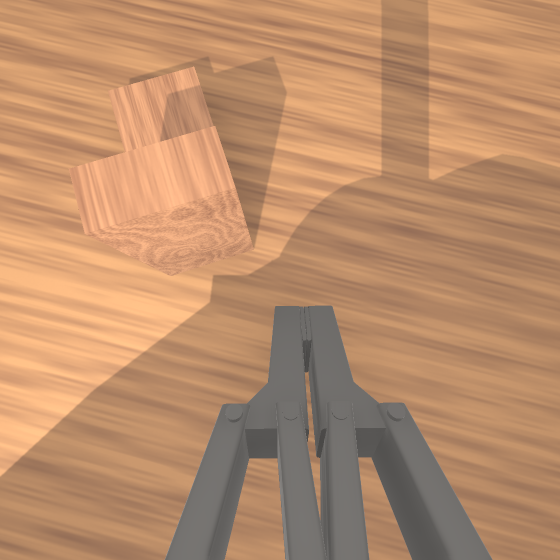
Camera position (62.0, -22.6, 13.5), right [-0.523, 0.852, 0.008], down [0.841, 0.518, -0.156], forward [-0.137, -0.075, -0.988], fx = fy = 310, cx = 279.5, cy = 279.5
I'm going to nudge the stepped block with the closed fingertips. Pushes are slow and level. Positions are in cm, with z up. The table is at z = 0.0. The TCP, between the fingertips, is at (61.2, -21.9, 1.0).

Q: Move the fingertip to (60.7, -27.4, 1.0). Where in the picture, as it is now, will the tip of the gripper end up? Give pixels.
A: (194, 241)

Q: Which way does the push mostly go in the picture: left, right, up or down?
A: left

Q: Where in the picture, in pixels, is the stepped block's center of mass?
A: (181, 185)

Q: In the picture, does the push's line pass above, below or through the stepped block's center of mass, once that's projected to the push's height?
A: Below it

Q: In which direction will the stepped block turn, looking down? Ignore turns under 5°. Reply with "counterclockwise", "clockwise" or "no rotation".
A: clockwise

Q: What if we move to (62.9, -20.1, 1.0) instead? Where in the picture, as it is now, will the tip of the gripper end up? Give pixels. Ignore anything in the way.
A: (320, 384)

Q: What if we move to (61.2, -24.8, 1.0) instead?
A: (241, 285)
